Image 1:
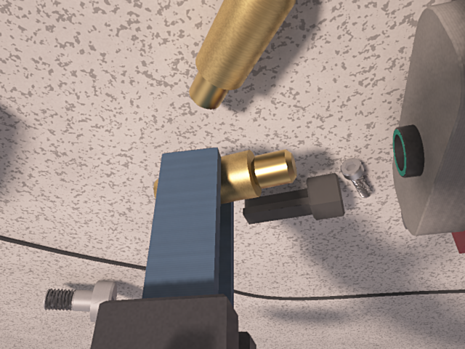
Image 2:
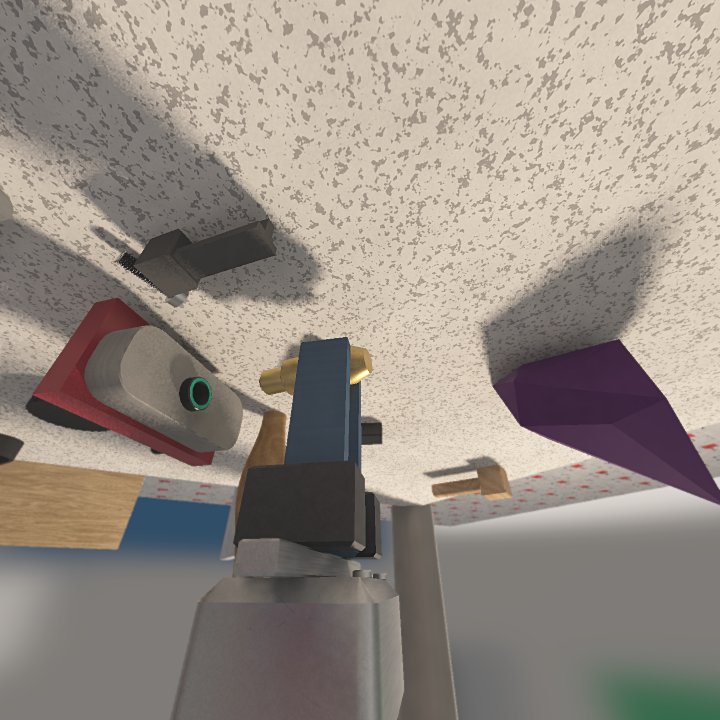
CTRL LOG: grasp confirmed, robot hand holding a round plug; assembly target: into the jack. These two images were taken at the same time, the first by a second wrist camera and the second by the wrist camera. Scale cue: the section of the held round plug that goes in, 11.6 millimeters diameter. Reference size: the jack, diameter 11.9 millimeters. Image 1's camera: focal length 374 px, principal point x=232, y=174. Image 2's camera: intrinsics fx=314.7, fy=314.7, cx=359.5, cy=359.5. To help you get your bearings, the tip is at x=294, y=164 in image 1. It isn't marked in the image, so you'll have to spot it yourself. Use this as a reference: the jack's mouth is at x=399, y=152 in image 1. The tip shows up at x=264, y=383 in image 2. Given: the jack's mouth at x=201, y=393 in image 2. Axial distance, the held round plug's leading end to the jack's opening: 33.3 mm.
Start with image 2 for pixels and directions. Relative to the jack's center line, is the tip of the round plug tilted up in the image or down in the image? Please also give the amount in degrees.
Down, 4°
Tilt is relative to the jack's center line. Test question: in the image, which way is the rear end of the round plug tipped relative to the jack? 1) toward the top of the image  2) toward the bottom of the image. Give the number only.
1
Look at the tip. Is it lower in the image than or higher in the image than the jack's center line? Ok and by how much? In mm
Higher, 0.8 mm
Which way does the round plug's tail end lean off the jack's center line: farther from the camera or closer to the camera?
Closer
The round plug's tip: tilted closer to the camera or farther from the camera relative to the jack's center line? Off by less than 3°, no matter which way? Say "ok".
Farther
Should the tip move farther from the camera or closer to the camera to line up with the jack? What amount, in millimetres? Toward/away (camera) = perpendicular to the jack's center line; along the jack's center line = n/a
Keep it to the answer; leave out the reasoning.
Closer, 0.6 mm
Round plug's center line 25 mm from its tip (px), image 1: x=225, y=179
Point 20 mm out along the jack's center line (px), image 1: x=334, y=161
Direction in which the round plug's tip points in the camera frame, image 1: [0.94, -0.20, -0.29]
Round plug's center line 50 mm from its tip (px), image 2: x=365, y=361
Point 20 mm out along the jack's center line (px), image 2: x=238, y=388
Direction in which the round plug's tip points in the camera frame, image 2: [-0.94, 0.21, 0.29]
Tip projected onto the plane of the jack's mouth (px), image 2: x=201, y=391
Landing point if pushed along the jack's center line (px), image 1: x=398, y=150
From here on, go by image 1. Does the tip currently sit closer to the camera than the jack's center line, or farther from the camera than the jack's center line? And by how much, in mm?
Farther, 0.5 mm
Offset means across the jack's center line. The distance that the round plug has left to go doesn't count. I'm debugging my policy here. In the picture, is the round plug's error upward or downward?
Upward
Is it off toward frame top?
Yes
